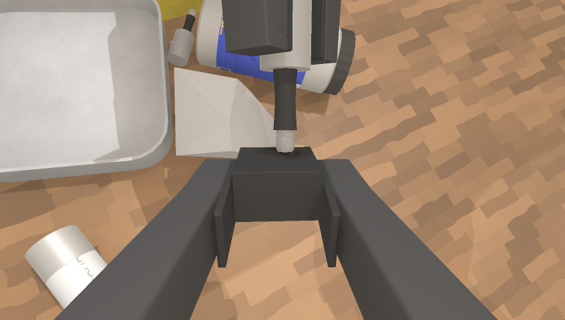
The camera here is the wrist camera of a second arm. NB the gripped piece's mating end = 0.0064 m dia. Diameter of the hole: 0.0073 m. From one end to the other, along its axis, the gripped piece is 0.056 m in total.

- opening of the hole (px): [290, 153]
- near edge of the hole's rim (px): [290, 155]
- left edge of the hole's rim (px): [280, 153]
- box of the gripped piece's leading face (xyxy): [277, 150, 292, 152]

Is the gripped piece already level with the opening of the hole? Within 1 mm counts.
yes
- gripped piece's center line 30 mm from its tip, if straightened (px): [285, 63]
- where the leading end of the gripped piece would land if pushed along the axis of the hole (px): [285, 152]

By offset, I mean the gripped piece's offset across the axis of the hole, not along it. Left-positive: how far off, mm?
1.9 mm

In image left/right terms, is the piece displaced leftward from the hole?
Yes

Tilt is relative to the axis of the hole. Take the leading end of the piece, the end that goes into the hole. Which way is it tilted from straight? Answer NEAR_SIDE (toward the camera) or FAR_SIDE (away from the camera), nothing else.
NEAR_SIDE

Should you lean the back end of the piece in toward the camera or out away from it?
toward

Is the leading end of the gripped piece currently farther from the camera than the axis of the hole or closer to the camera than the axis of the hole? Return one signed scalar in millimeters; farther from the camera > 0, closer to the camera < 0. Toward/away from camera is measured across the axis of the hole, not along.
+0.7
